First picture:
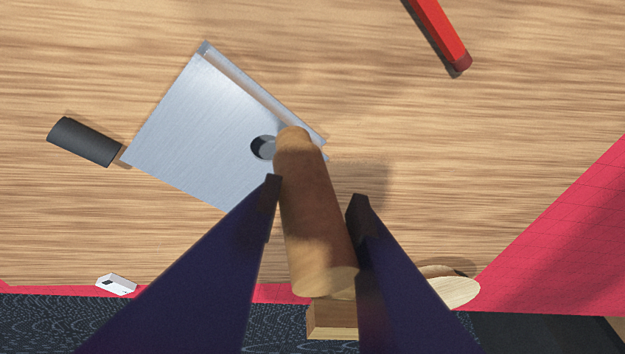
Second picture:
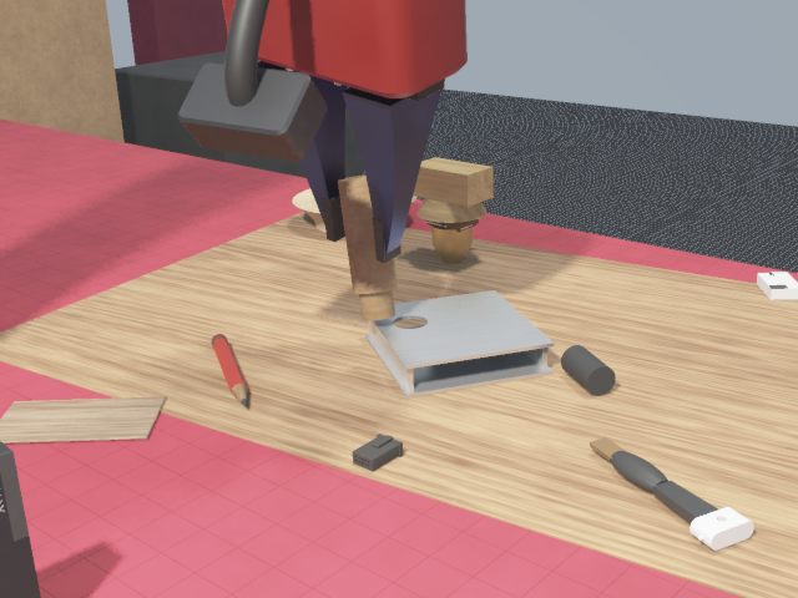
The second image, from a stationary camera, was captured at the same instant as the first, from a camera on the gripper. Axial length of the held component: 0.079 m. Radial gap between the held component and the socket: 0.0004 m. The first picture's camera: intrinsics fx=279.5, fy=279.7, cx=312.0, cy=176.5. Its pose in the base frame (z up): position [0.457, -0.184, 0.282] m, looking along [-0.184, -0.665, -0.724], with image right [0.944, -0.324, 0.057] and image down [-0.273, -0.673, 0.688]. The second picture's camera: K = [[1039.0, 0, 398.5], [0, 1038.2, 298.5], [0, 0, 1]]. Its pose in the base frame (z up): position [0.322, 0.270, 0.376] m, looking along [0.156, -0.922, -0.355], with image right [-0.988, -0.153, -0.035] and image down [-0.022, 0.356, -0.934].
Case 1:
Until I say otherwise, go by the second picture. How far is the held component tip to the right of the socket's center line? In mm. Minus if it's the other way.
-18
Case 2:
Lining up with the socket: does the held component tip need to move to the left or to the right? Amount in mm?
right, 18 mm
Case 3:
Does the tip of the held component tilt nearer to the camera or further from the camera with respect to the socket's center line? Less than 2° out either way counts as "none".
nearer
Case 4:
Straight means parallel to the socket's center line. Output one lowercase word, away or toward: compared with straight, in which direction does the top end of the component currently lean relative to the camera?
away
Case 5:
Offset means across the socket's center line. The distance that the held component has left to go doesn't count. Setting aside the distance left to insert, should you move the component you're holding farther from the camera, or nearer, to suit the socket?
Farther
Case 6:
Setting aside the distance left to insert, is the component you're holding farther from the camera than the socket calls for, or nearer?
Nearer
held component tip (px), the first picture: (292, 139)
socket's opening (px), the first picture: (267, 149)
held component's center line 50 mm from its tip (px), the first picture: (310, 215)
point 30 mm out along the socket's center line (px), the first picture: (264, 186)
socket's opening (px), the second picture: (410, 322)
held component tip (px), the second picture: (379, 316)
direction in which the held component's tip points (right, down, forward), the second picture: [0.12, 0.97, 0.21]
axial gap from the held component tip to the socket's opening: 5 mm
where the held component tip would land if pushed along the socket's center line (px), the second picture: (379, 324)
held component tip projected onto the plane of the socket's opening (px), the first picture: (292, 134)
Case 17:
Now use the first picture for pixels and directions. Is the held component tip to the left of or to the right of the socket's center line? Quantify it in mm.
right, 13 mm
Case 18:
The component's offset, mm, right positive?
13 mm
